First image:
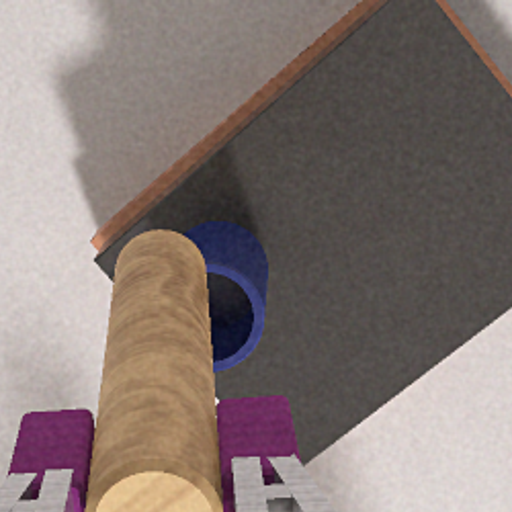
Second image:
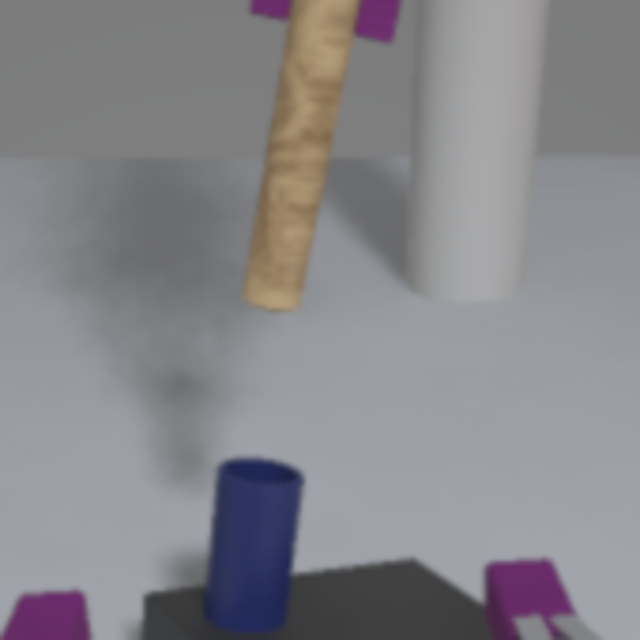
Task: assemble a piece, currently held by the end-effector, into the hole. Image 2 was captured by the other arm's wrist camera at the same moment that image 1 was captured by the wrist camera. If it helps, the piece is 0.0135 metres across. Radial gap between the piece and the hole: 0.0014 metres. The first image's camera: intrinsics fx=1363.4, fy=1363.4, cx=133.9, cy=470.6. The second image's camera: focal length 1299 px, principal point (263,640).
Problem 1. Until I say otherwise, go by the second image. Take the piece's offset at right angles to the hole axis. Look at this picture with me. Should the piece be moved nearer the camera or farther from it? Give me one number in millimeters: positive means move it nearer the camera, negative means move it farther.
+16.7 mm

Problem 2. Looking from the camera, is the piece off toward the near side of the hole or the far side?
Far side

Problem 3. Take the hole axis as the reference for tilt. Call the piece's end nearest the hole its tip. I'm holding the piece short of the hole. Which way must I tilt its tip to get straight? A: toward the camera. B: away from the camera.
A

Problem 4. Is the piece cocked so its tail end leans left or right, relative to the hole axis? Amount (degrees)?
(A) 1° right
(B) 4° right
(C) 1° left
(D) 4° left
B
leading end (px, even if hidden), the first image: (160,272)
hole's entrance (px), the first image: (207,318)
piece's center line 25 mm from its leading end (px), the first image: (159,330)
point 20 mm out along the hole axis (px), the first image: (199,350)
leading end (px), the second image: (270,303)
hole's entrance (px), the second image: (261,471)
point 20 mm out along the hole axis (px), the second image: (271,385)
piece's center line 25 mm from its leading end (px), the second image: (291,190)
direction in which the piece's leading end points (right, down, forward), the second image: [-0.18, 0.84, 0.52]
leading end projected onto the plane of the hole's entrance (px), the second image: (253,447)
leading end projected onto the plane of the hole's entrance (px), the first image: (178,226)

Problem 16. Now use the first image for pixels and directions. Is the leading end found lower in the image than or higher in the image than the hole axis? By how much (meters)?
higher, 0.0161 m

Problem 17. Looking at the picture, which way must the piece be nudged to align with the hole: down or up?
Down
